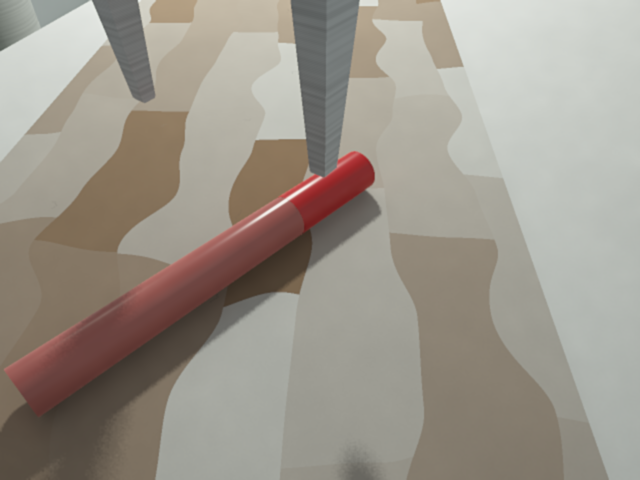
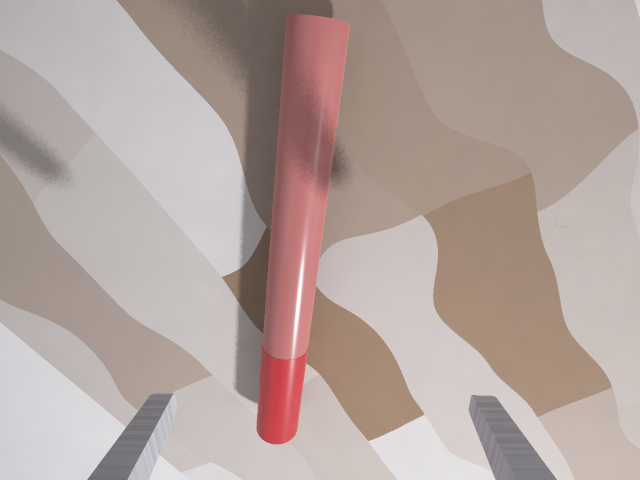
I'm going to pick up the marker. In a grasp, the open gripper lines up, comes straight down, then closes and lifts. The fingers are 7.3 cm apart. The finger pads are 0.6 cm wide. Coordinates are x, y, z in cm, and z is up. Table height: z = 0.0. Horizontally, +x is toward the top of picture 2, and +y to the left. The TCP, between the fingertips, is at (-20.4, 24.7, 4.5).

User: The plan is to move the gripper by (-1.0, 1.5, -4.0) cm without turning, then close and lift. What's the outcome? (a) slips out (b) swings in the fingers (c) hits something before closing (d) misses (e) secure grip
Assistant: e

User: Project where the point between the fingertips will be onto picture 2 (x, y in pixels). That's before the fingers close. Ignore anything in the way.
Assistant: (280, 334)

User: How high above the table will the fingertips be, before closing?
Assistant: 0.5 cm

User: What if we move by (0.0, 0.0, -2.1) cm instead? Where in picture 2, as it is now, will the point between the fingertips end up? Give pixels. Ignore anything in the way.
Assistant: (322, 345)

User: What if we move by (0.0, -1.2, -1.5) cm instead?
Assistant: (366, 361)

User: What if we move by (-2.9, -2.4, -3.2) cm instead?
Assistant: (390, 391)

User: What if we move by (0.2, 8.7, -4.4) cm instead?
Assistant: (77, 297)

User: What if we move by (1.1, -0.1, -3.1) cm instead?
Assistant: (325, 297)
